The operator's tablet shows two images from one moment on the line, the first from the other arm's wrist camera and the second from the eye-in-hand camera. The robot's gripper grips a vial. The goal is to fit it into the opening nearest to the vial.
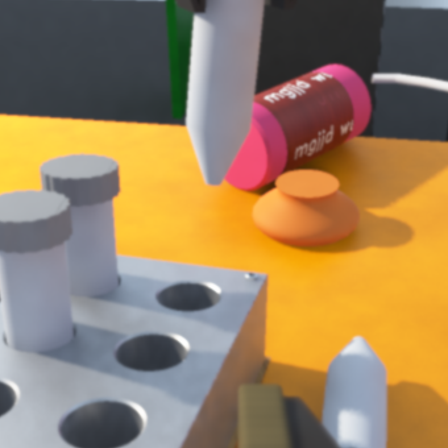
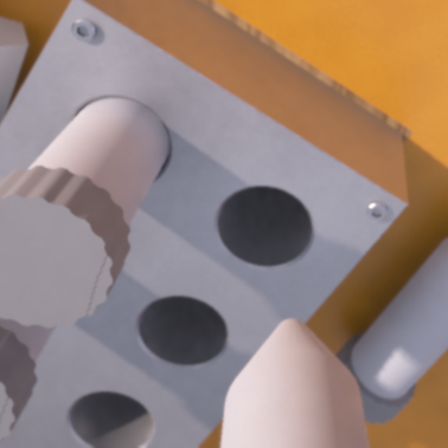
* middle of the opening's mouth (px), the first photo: (188, 295)
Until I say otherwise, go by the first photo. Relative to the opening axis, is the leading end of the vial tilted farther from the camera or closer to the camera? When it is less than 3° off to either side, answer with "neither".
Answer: closer
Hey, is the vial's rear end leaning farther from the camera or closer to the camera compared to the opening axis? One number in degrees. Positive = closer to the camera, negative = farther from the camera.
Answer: -6.7
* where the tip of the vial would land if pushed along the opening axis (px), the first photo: (212, 286)
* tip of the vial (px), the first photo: (213, 183)
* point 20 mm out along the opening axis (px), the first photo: (188, 246)
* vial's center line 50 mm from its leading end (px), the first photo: (226, 37)
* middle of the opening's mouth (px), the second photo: (264, 229)
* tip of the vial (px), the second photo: (291, 330)
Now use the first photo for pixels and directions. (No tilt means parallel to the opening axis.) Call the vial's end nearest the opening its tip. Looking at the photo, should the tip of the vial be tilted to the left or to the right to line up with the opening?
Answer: To the right.
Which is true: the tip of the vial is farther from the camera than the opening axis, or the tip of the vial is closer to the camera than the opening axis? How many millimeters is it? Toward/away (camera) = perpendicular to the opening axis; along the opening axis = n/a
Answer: farther, 8 mm
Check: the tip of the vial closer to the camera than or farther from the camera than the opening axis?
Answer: farther
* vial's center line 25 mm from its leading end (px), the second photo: (294, 428)
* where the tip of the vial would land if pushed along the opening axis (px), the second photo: (309, 214)
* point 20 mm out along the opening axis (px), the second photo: (252, 279)
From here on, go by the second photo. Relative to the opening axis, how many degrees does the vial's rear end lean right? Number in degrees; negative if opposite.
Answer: 5.9
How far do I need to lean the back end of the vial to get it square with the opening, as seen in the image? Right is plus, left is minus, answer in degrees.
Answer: -5.9°
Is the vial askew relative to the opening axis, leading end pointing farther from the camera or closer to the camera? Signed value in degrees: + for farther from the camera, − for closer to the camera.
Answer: 6.0
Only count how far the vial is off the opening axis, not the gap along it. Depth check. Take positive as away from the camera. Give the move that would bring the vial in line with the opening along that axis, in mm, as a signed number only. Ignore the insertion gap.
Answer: +6
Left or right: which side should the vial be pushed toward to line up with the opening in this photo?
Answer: left
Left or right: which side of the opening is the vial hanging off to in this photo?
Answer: right
